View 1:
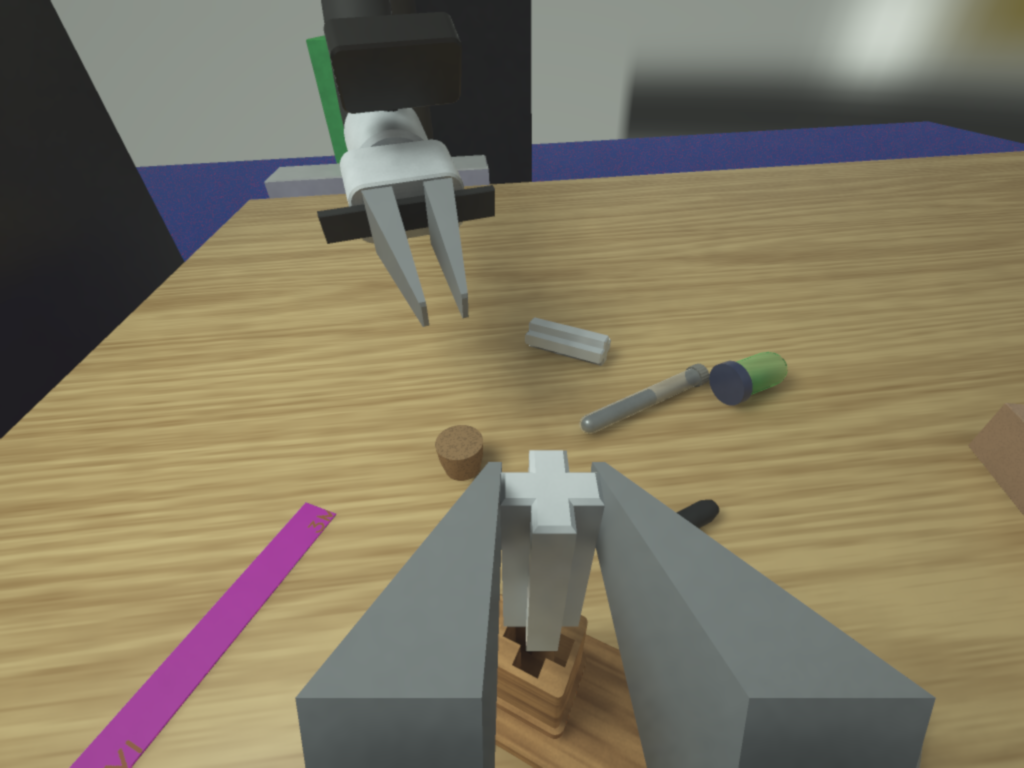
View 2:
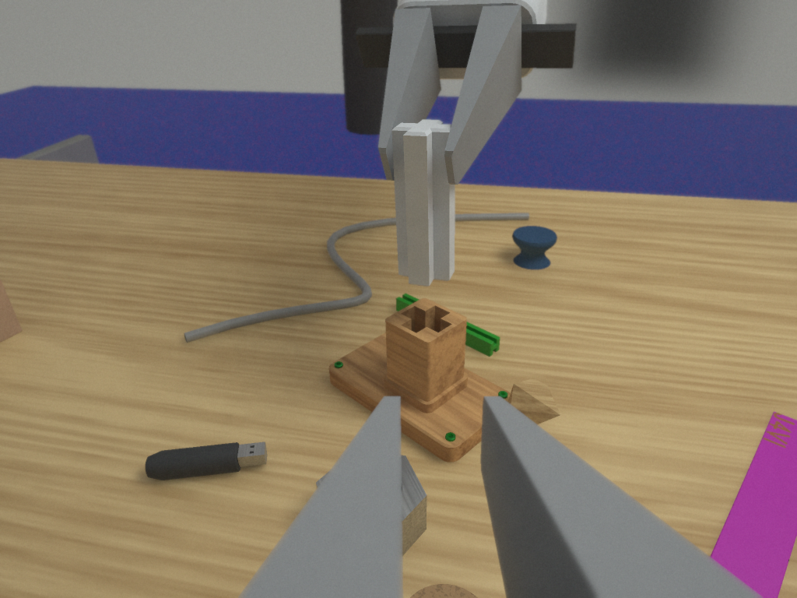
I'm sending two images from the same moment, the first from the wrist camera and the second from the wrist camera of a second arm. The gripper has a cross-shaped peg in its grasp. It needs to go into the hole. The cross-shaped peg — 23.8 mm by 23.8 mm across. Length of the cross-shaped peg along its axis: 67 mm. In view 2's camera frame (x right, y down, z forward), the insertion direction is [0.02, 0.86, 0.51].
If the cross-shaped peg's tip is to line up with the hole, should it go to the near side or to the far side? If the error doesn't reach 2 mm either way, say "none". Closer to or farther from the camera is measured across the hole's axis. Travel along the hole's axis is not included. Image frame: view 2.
none
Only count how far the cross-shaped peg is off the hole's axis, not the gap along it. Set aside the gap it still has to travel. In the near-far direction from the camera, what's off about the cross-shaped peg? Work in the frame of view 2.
It's too far from the camera.
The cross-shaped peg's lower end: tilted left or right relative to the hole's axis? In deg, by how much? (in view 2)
1 degree right
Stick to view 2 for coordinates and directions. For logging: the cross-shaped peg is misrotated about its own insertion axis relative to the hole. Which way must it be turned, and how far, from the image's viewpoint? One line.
clockwise 26 degrees
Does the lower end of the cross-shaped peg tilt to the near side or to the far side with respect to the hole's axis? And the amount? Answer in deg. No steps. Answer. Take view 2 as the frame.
1 degree to the near side
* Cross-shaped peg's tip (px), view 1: (540, 612)
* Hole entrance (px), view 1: (538, 638)
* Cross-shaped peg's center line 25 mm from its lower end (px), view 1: (543, 575)
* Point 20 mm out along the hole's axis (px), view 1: (539, 613)
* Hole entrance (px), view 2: (426, 318)
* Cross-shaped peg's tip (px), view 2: (426, 275)
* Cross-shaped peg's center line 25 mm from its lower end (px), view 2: (425, 224)
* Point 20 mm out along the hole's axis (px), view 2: (426, 282)
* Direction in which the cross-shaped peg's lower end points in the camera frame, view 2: [0.04, 0.87, 0.49]
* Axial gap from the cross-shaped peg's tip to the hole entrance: 23 mm
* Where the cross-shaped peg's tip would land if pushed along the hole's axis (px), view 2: (426, 317)
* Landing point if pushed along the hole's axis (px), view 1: (539, 641)
